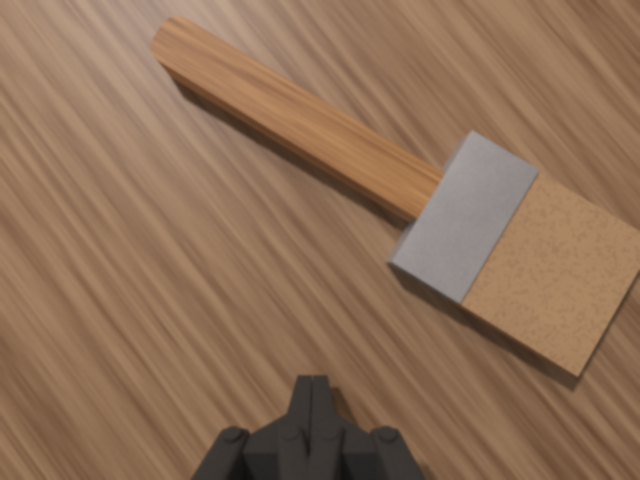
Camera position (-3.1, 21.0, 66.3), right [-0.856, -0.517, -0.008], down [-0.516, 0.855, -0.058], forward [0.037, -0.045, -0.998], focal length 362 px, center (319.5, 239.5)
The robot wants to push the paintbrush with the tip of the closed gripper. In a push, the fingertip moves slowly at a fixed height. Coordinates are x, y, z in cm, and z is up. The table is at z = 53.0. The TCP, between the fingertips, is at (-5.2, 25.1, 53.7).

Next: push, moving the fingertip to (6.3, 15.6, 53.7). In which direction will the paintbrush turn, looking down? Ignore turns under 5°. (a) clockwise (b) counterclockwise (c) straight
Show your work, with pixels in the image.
The push goes from (312, 393) to (180, 0).
In the image, it goes mostly up.
The center of mass is at (428, 200).
The push's line passes left of the center of mass.
Pushing up, left of the center of mass, turns it clockwise.
Answer: a
